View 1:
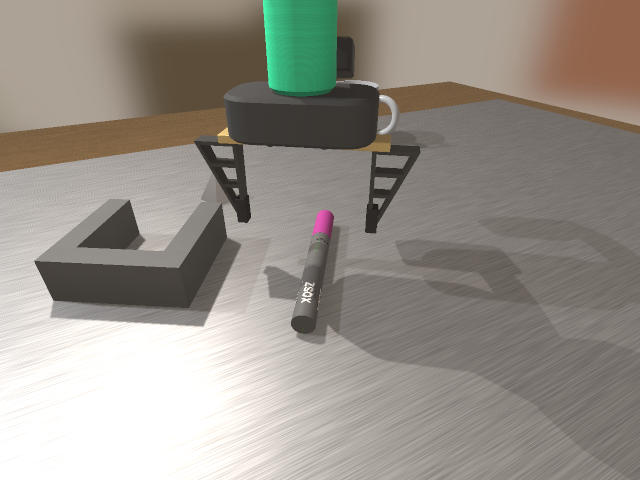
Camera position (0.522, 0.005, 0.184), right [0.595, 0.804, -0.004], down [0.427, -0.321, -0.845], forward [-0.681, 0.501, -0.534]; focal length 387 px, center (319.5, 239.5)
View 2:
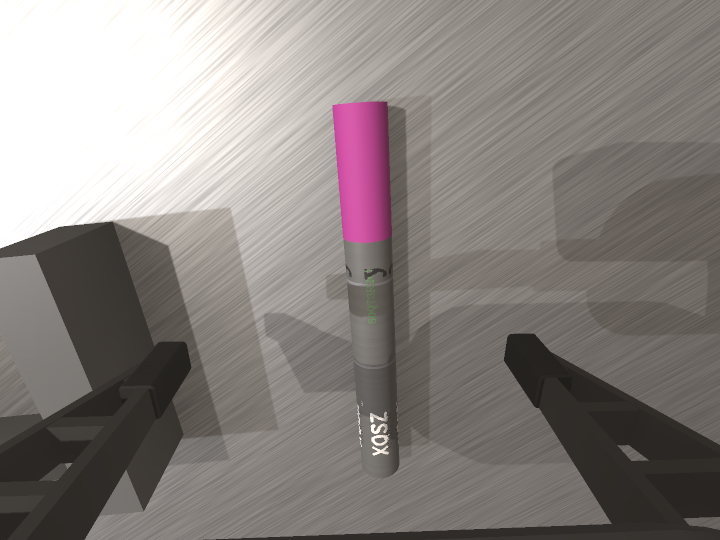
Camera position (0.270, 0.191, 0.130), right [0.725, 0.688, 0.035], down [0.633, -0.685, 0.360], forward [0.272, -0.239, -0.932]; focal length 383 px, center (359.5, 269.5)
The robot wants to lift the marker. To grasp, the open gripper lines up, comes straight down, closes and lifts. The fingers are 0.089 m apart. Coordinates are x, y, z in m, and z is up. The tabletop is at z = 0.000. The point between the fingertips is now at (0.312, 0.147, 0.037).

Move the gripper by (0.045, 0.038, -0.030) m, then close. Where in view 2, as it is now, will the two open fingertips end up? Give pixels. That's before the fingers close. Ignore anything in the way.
(389, 311) and (630, 306)

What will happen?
A finger hits the marker on the way in.

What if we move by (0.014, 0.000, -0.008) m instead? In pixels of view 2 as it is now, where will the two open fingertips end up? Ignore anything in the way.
(238, 365) and (522, 358)

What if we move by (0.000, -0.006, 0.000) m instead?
(178, 367) and (490, 360)

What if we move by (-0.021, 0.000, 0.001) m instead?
(118, 311) and (457, 304)

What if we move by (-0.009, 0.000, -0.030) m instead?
(200, 291) and (456, 286)
